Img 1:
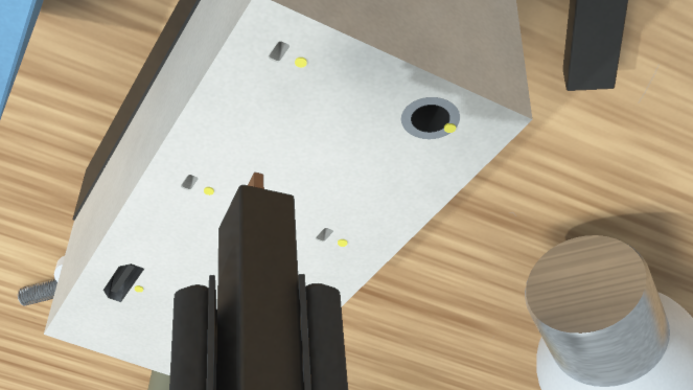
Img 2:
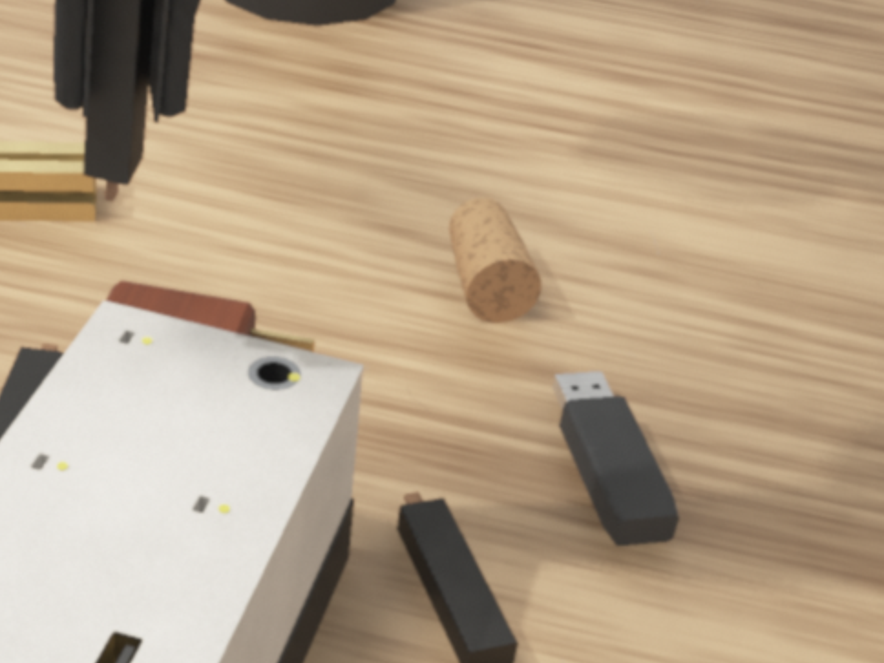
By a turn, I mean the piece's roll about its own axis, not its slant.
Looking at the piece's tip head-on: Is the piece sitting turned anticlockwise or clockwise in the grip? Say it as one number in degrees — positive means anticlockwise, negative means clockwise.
19

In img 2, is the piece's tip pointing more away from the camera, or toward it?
away
